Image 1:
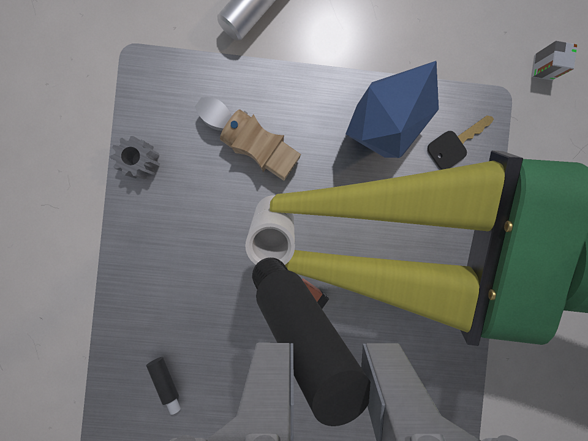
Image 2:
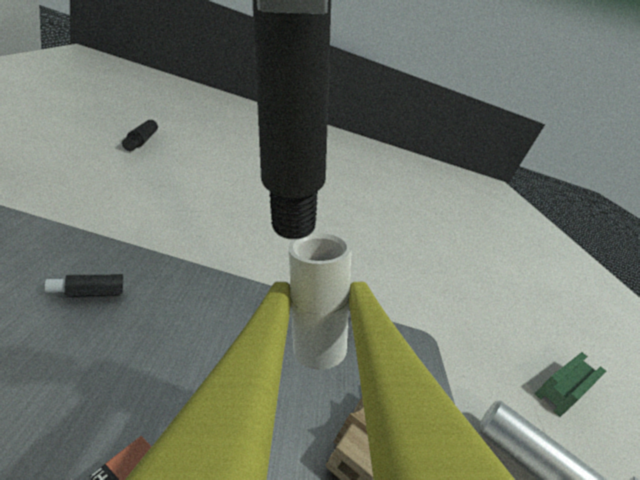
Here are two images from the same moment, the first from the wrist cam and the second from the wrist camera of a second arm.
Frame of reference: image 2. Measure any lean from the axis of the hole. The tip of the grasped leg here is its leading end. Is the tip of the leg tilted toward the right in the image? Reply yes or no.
no
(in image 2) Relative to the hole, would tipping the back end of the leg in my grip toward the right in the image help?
No
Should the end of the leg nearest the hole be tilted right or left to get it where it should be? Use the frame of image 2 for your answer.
right
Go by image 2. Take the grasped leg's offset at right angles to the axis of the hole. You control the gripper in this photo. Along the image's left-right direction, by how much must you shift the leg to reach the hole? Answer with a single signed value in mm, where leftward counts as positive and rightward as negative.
-9.2 mm
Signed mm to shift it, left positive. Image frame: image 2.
-9.2 mm
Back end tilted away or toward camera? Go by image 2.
toward
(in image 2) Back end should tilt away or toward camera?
away
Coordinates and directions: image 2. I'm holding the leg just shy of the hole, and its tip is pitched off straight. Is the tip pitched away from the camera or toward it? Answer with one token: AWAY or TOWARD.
AWAY
